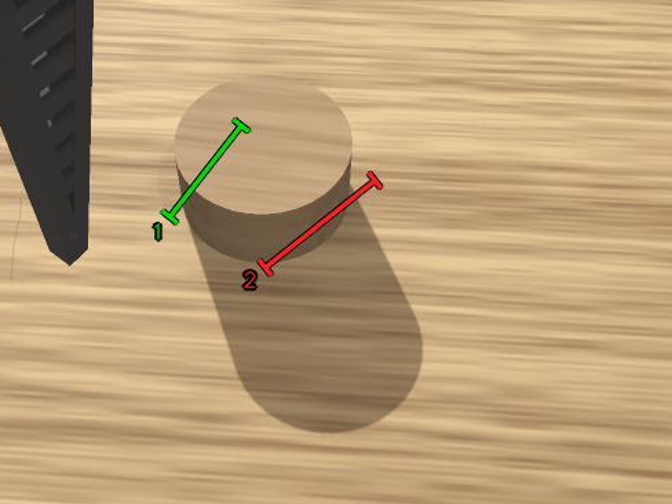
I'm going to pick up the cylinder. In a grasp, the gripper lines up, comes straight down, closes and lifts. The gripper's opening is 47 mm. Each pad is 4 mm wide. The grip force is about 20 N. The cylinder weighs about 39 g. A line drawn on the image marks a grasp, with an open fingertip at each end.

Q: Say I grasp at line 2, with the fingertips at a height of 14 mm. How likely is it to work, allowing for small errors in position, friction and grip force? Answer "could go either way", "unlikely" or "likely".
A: unlikely
